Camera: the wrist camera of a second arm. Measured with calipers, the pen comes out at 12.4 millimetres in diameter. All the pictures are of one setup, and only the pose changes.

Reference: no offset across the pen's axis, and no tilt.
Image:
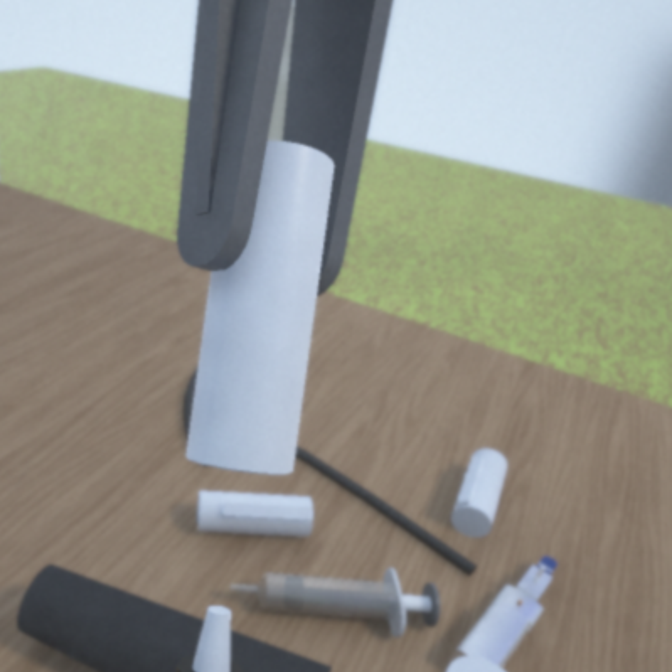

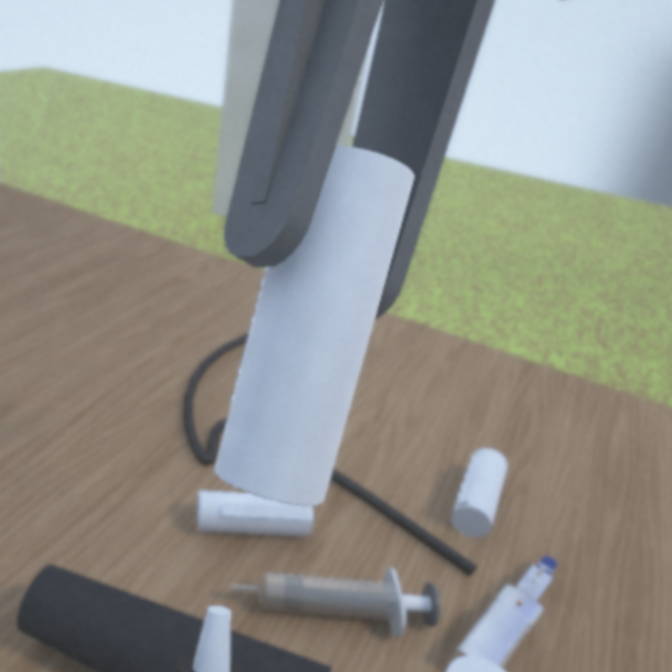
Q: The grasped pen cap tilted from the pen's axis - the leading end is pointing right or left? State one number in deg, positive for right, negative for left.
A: -7.1
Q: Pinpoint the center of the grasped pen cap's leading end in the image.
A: (268, 485)

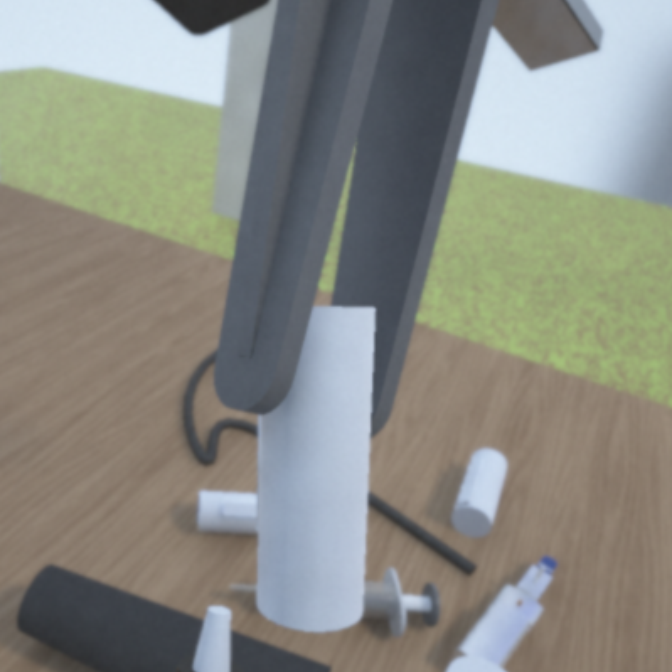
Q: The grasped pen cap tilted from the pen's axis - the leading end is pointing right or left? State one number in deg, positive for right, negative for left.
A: 6.0
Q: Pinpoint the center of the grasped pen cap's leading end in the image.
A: (309, 606)

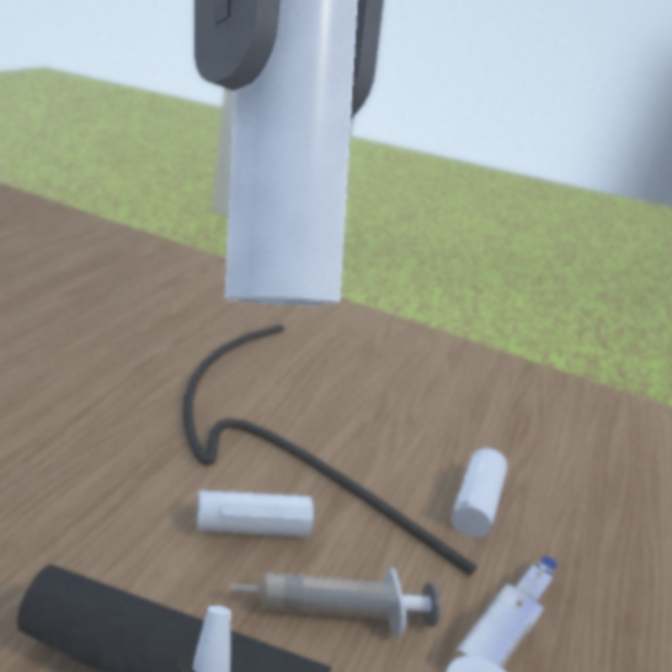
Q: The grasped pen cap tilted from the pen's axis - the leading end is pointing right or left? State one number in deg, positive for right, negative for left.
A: 4.8
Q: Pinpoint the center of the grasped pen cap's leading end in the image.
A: (281, 302)

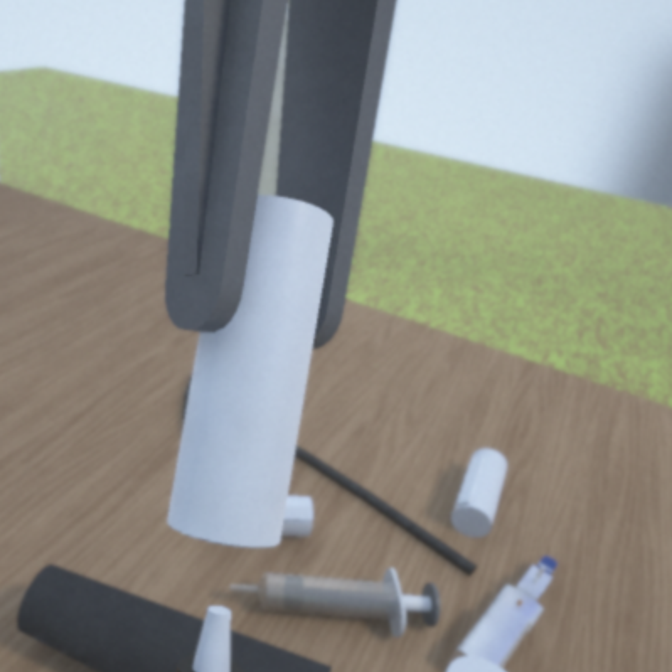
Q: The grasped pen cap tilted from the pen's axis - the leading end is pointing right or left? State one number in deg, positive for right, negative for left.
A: -1.9
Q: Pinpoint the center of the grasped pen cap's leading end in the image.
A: (223, 532)

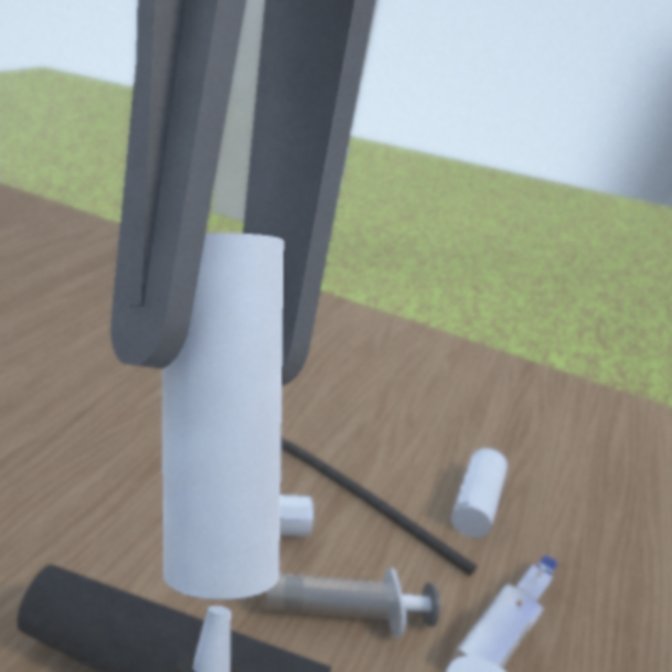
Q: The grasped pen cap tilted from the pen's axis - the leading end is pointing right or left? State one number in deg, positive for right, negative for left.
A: 7.1
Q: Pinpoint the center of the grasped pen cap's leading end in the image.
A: (220, 575)

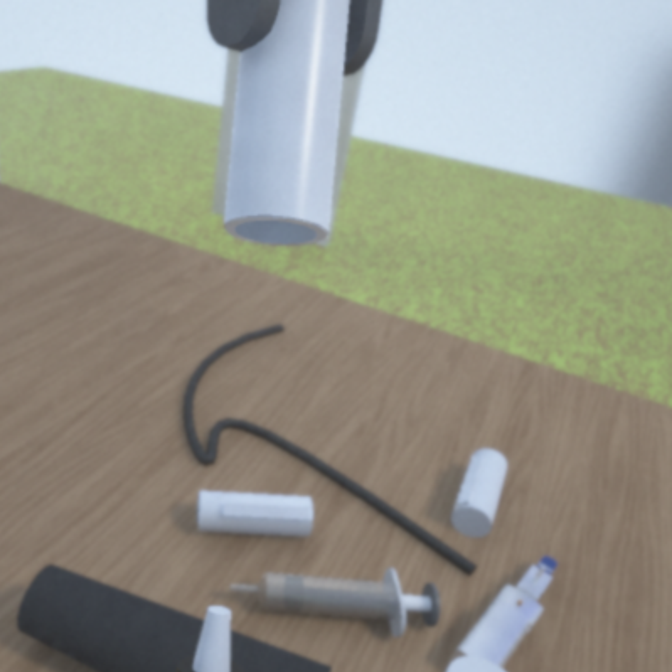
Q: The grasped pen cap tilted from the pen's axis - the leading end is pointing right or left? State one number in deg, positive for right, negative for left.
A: 2.5
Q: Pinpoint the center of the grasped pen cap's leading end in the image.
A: (275, 232)

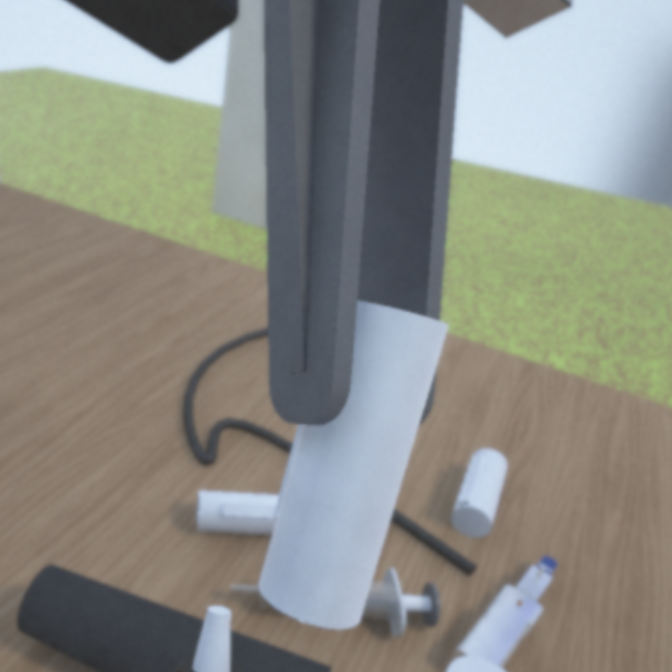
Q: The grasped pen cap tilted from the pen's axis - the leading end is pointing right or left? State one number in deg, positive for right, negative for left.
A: -7.6
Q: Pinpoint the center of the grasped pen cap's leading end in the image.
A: (308, 601)
